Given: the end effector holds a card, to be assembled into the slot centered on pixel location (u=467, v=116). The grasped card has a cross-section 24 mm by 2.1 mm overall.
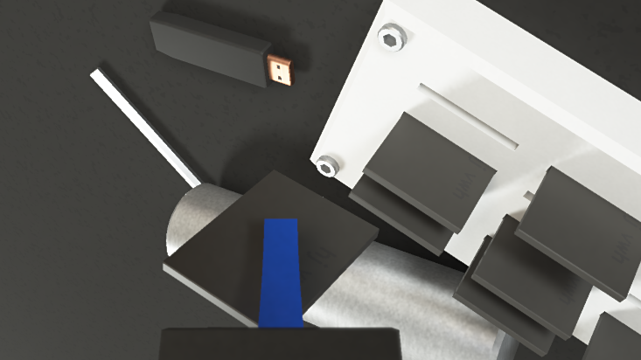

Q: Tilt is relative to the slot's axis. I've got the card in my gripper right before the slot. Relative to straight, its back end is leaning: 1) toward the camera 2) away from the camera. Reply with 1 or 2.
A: 1

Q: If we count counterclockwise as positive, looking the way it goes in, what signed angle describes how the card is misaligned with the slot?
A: 15°

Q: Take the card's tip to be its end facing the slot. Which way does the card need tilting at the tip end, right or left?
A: Left

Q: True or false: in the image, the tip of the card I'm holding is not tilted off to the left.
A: True

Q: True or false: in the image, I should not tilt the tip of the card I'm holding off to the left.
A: False

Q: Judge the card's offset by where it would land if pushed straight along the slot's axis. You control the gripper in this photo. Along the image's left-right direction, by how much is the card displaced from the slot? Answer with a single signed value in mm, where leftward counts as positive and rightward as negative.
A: +13.6 mm
